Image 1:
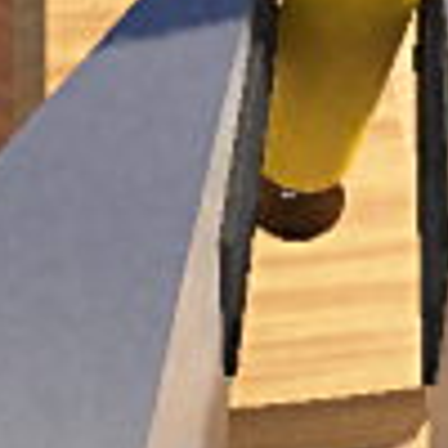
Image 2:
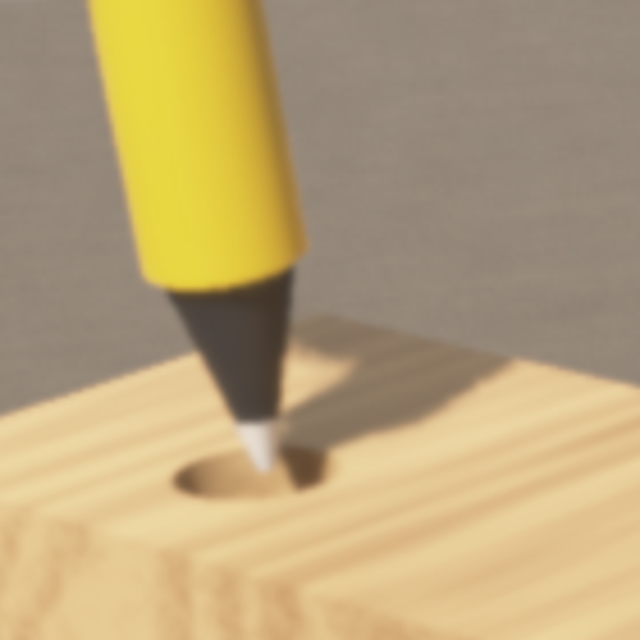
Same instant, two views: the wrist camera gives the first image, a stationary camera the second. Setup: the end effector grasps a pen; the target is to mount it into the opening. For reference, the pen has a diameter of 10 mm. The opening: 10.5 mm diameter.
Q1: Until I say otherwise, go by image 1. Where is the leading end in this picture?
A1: [288, 193]
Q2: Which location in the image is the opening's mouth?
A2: [294, 196]
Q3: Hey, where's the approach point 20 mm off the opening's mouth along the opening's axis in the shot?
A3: [298, 119]
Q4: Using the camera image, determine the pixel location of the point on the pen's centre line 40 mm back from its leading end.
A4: [344, 15]
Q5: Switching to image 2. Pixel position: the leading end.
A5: [267, 468]
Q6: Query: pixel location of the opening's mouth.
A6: [256, 473]
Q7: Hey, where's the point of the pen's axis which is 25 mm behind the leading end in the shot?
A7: [192, 85]
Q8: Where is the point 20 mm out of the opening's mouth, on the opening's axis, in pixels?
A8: [224, 161]
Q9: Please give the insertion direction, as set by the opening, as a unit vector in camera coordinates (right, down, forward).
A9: [0.02, 0.94, 0.35]
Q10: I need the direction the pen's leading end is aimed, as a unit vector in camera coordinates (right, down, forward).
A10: [0.09, 0.91, 0.40]
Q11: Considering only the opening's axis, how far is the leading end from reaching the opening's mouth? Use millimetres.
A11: 0.2 mm
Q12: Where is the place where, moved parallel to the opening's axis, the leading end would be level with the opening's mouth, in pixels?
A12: [267, 471]
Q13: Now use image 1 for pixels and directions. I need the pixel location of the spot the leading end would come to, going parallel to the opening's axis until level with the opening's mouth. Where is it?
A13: [288, 194]
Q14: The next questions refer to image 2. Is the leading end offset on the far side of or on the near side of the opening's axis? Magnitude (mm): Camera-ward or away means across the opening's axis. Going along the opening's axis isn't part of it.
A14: Far side, 0.1 mm
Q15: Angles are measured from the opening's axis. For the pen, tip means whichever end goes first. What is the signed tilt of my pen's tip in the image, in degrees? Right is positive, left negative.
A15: 5°
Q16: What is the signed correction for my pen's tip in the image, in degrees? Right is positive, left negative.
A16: -5°
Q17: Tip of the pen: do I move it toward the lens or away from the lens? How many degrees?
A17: Toward the lens, 2°
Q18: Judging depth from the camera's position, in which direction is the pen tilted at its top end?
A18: Toward the camera's position
